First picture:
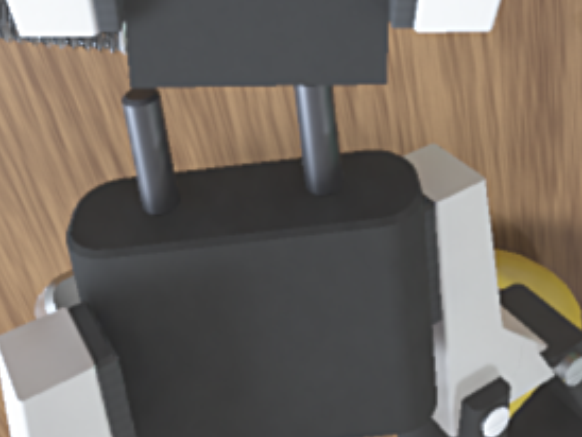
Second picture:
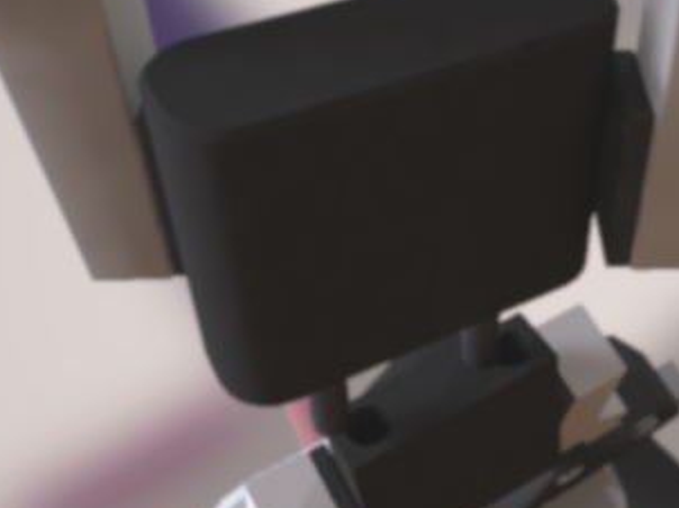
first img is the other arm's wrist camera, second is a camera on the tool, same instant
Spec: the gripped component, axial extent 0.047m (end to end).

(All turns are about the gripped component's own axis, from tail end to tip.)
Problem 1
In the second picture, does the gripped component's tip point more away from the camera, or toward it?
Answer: away

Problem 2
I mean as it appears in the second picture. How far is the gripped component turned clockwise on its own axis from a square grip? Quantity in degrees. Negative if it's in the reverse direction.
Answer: -28

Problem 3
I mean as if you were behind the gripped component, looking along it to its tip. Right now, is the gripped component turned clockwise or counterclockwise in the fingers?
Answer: counterclockwise

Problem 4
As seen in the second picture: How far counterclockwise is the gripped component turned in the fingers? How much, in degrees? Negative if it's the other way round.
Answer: 28
